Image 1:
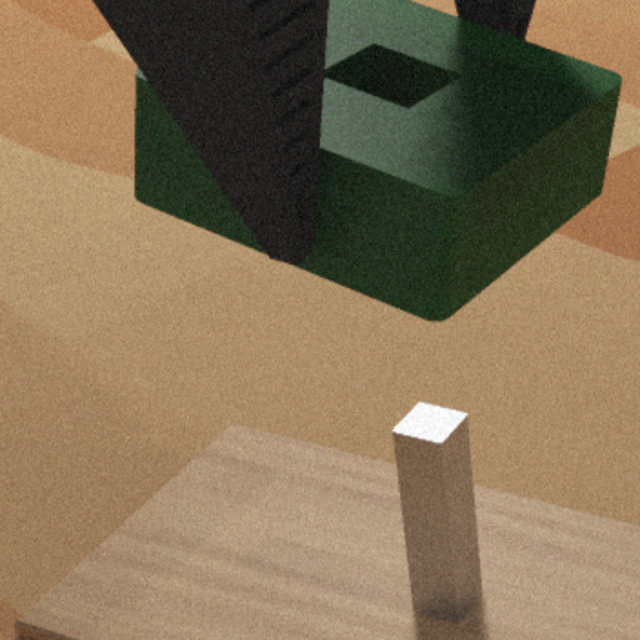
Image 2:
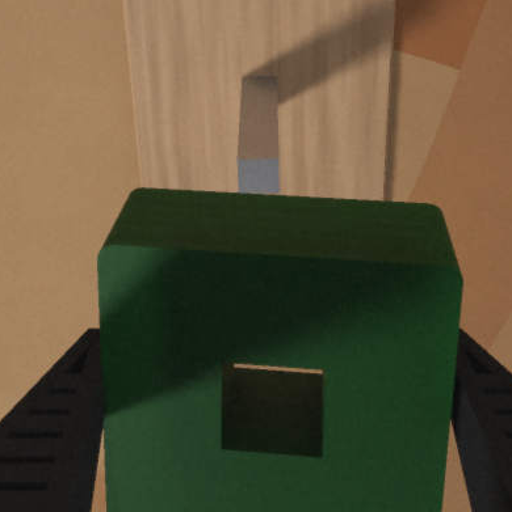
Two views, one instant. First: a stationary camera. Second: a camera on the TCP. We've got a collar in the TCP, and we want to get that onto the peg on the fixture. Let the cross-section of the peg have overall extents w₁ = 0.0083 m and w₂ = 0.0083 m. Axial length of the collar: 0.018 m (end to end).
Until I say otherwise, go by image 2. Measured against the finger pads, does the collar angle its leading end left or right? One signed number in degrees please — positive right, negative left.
6
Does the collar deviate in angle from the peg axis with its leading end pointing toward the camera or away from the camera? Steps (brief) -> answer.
Leading end at (279, 332)
10 mm back along its center line: (275, 373)
If it were straight, that would be at (280, 383)
The difference has a component of 8.7 px toward the camera
At about 5.01 px/mm, that's 8.7 / 5.01 = 1.7 mm
Its tail end leans asin(1.7 / 10) = 10° that way, so its leading end points away from the camera
Final answer: Away
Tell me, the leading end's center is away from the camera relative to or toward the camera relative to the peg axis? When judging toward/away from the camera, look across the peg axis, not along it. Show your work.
Image 2: leading end at (279, 332), peg at (258, 176)
Image 1: leading end at (379, 194), peg at (430, 422)
Let g be the gap along the axis, d the offset away from image 2's camera, and s the offset to the right in image 2
s ≈ 3.6 mm
In image 2 it looks 24.2 mm out along the axis: 0.57 g + 0.82 d - 0.02 s = 24.2
In image 1 it looks 31.8 mm out along the axis: 0.83 g + 0.3 d - 0.47 s = 31.8
Solving: g = 39.6 mm, d = 2.1 mm
Final answer: Away
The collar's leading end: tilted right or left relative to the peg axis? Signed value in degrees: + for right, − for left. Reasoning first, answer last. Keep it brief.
Leading end at (279, 332)
10 mm back along its center line: (275, 373)
If it were straight, that would be at (280, 383)
The difference has a component of 4.5 px left
At about 6.87 px/mm, that's 4.5 / 6.87 = 0.7 mm
Its tail end leans asin(0.7 / 10) = 4° that way, so its leading end points right
Final answer: 4
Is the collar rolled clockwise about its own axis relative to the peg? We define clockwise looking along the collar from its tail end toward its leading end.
Yes
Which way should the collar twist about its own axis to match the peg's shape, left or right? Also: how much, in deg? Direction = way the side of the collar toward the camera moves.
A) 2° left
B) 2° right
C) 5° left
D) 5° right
A
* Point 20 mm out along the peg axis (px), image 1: (418, 308)
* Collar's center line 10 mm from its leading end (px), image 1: (385, 128)
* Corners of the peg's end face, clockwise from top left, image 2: (237, 159), (278, 158), (279, 193), (238, 193)
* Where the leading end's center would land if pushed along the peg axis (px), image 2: (276, 185)
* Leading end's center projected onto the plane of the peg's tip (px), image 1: (405, 431)
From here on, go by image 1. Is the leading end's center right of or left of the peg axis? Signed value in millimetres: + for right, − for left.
-3.9
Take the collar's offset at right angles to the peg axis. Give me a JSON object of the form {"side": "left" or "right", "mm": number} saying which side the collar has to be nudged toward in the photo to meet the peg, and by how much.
{"side": "right", "mm": 3.9}
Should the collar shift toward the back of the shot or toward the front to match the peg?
Toward the back
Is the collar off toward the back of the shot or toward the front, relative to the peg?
Toward the front
